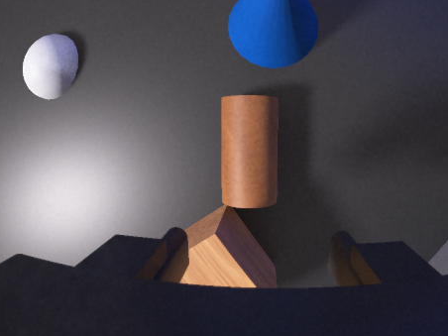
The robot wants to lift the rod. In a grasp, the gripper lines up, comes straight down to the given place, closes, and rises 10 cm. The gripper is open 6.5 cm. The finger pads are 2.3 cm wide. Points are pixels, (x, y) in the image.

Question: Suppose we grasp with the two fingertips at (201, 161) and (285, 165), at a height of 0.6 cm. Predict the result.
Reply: It's held firmly, and lifts cleanly.
